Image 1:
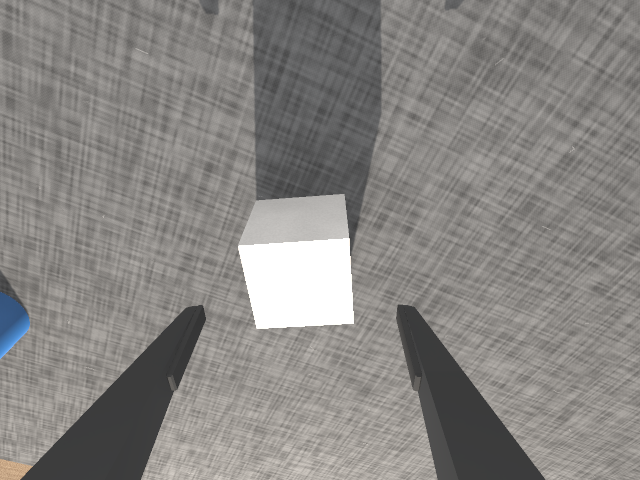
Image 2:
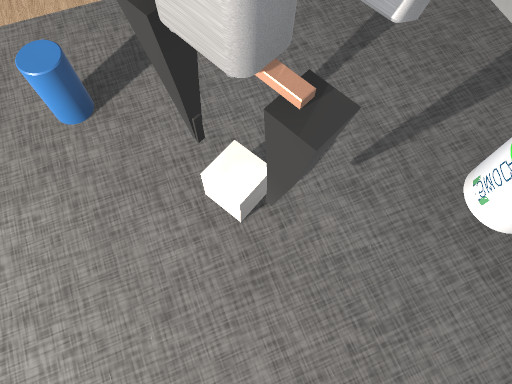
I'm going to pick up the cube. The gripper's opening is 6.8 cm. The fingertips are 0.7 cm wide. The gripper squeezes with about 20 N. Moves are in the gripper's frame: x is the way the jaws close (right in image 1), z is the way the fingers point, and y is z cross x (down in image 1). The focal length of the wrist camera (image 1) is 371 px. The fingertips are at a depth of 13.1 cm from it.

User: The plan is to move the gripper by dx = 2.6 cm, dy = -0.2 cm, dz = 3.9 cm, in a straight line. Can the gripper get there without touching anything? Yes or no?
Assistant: No
